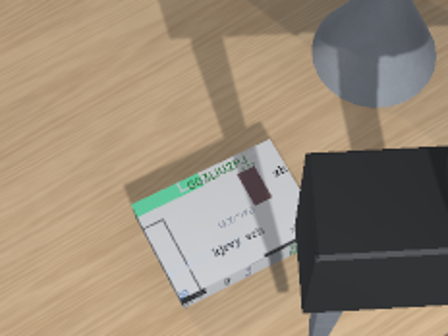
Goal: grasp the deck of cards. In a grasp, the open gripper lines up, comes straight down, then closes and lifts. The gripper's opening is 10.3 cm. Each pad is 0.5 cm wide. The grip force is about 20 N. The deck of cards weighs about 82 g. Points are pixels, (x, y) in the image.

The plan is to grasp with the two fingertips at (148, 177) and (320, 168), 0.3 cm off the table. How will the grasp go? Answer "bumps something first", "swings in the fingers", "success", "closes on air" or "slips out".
slips out
